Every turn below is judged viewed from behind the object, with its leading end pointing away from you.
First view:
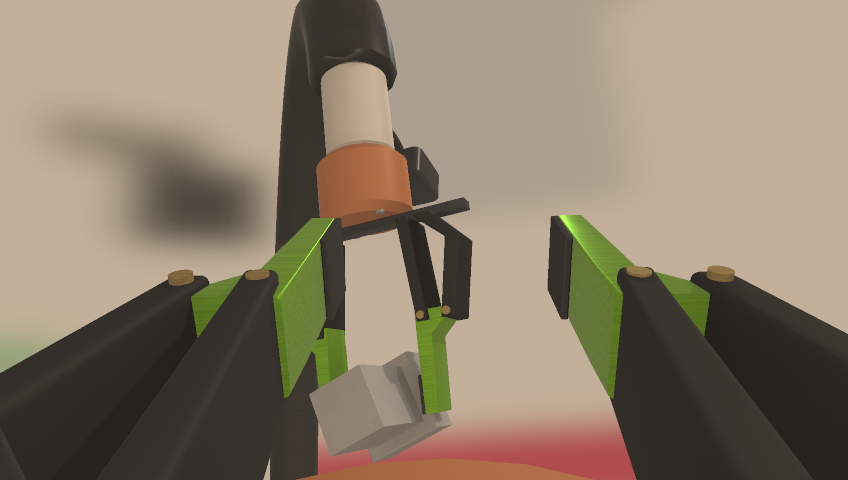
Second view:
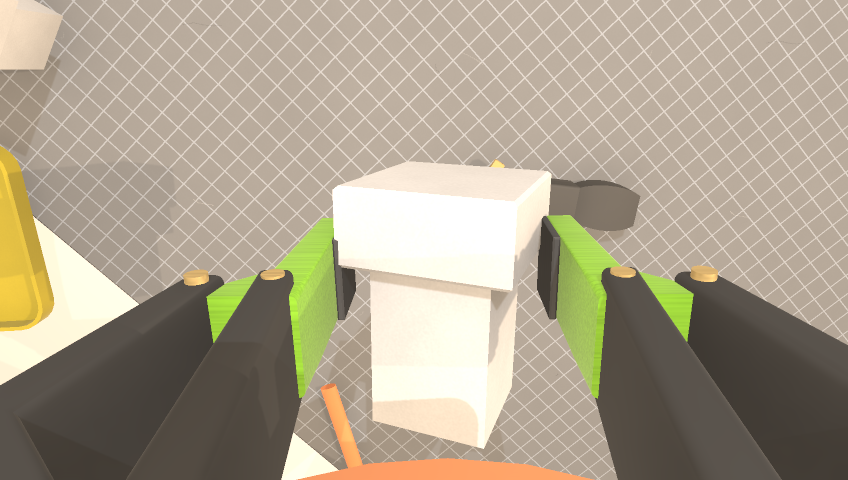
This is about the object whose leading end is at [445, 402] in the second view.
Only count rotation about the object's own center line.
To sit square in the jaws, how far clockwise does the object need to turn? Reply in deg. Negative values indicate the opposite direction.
-19.6
